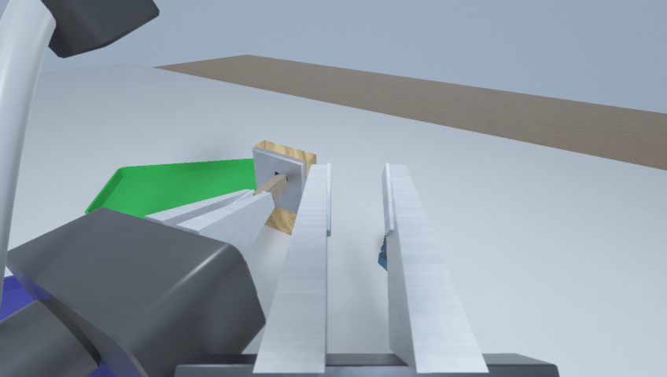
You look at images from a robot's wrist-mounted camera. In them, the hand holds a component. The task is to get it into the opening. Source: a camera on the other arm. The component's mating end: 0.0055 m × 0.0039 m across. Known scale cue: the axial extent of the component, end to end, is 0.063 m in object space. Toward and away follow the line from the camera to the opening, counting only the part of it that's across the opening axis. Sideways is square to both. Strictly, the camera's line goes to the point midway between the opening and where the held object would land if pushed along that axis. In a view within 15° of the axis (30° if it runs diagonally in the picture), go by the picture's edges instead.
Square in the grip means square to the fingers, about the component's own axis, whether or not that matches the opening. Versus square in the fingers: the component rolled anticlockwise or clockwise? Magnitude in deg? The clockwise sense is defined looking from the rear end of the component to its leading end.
Unclear from this view: somewhere between 42.0° clockwise and 14.0° anticlockwise. I'd look again from closer, or from another side.
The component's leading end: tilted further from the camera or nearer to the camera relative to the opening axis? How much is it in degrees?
4.1° further
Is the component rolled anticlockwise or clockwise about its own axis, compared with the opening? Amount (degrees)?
Can't tell exactly from this view: probably between 3.0° clockwise and 54.0° anticlockwise. I'd look again from closer, or from another side.
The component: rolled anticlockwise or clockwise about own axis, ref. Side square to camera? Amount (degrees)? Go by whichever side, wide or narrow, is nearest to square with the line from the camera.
Hard to tell from this view: somewhere between 48.0° clockwise and 8.0° anticlockwise. I'd look again from closer, or from another side.
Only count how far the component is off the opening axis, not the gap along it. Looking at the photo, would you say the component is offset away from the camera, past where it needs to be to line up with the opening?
No
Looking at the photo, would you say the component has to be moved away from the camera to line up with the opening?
Yes
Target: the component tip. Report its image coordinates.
(285, 178)
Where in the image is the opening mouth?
(276, 175)
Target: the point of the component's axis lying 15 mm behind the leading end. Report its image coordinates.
(276, 186)
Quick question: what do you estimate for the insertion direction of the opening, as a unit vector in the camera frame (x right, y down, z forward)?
[0.49, -0.44, 0.75]
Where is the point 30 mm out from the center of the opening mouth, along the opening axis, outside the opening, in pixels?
(253, 190)
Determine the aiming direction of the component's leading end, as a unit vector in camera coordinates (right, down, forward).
[0.40, -0.46, 0.79]
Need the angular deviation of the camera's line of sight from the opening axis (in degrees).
48.0
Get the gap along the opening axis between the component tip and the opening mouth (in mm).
0
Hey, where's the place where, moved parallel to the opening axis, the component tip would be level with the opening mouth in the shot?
(285, 178)
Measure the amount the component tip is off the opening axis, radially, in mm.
10
